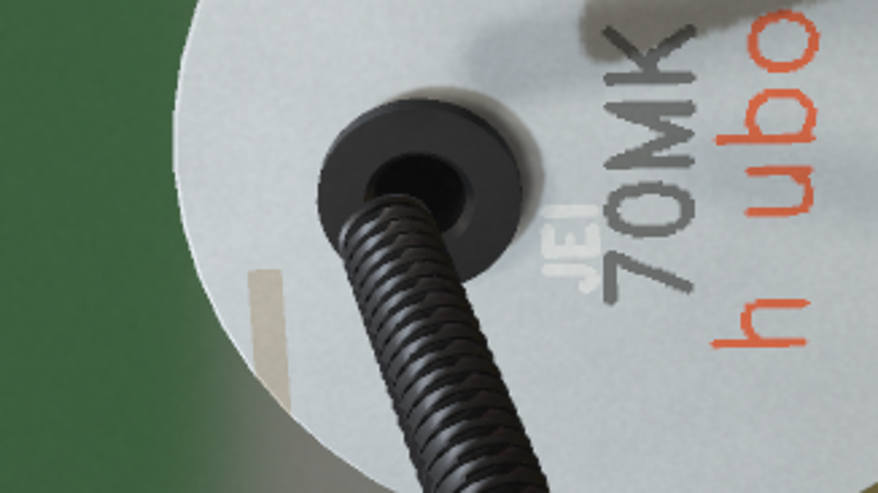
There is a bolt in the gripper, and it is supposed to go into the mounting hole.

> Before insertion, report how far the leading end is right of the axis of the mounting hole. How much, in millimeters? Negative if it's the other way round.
-2.6
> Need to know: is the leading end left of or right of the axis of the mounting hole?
Left
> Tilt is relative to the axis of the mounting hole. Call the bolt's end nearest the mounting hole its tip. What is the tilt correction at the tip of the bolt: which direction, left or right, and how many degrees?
Right, 20°
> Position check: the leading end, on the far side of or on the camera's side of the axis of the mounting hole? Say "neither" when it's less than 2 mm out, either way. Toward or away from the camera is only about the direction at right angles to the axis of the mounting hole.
Camera's side
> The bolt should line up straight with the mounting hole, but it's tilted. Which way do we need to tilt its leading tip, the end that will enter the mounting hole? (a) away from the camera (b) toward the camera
a
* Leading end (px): (384, 231)
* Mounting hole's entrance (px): (419, 201)
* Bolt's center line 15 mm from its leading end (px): (439, 370)
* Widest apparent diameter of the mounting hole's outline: 93 px
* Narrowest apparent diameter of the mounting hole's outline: 83 px
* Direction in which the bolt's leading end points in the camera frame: [-0.31, -0.45, 0.84]
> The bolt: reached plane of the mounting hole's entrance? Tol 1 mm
No
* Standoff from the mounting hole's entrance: 14.2 mm
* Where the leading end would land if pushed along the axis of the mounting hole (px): (395, 145)
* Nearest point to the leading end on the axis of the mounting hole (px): (411, 292)
